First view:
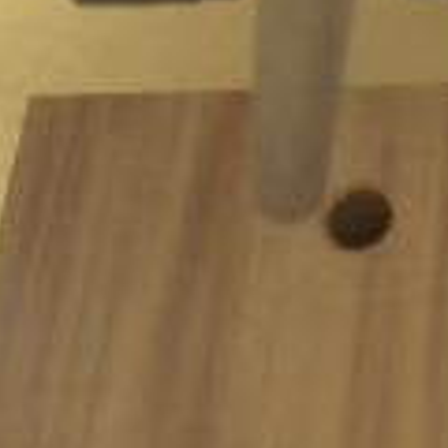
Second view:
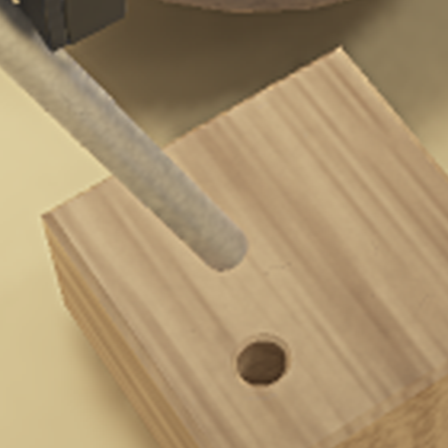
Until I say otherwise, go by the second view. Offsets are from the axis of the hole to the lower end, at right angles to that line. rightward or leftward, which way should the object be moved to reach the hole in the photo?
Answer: rightward
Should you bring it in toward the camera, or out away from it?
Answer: In toward the camera
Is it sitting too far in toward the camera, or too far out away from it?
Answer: Too far out away from it
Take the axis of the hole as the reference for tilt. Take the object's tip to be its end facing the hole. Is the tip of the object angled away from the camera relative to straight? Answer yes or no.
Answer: yes
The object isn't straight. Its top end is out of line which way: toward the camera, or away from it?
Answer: toward
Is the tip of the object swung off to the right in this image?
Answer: Yes.
